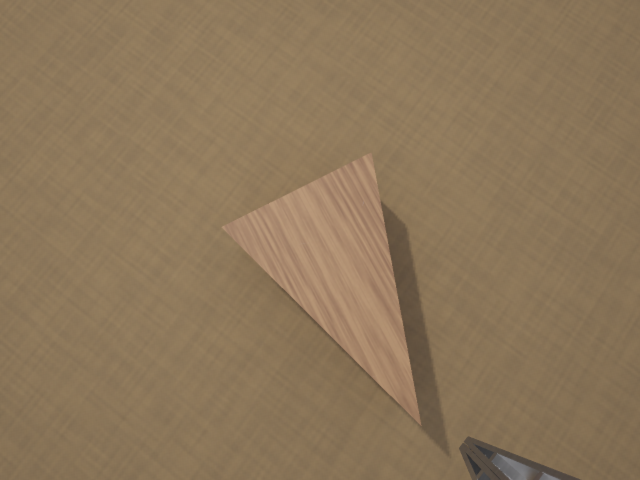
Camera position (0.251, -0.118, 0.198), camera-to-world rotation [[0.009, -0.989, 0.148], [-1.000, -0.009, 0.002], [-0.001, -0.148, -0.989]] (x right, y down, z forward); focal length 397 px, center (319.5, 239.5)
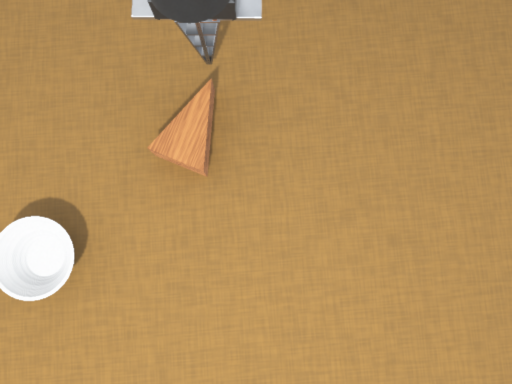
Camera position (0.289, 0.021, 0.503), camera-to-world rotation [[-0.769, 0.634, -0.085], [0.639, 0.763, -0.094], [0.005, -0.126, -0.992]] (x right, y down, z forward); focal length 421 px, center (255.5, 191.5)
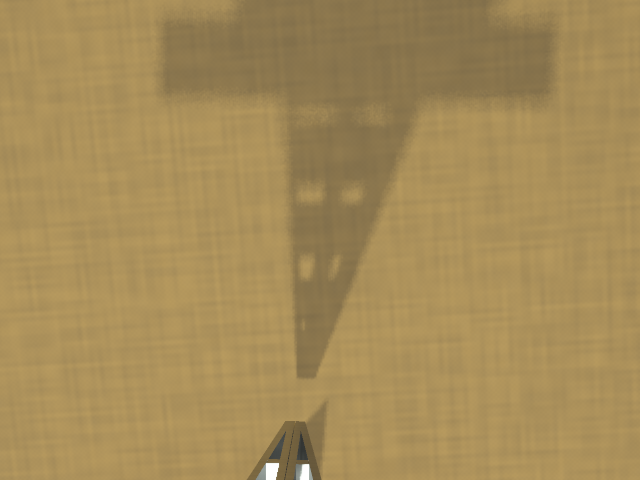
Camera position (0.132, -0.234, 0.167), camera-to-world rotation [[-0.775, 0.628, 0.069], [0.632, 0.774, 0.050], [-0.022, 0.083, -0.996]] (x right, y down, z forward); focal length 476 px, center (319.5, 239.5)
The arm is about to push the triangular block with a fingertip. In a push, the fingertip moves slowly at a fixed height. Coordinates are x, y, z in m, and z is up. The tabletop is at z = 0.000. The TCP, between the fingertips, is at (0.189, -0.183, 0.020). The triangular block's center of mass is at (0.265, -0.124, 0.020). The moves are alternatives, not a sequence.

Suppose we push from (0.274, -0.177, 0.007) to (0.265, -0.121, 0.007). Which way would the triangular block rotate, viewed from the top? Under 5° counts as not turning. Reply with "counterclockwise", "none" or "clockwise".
none

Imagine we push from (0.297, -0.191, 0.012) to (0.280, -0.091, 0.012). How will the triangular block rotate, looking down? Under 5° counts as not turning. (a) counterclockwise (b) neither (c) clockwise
a

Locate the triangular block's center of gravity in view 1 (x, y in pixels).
(334, 267)

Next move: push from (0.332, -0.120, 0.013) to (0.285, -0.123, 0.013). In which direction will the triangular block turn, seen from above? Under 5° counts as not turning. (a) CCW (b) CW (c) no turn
c

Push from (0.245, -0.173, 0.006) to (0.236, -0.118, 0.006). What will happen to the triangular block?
It slides, and turns clockwise by about 40° (seen from above).

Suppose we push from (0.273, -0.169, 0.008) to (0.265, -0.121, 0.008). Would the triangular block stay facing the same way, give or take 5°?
Yes.

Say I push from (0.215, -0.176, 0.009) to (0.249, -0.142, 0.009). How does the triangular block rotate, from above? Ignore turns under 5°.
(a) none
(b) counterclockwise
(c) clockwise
c

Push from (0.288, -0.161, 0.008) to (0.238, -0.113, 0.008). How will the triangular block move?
It slides, and turns clockwise by about 30° (seen from above).

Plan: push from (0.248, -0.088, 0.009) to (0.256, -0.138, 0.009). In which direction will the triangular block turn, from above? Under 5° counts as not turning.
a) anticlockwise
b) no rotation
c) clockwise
a

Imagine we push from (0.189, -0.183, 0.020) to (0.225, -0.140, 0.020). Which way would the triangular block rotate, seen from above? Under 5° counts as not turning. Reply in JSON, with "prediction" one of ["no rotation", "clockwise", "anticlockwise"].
{"prediction": "clockwise"}

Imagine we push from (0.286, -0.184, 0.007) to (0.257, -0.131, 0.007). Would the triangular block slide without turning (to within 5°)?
No

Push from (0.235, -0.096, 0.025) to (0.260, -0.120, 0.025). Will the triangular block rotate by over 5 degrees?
No.

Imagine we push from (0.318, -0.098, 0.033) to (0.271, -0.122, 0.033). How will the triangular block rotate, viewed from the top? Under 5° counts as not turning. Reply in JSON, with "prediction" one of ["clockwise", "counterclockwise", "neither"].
{"prediction": "neither"}
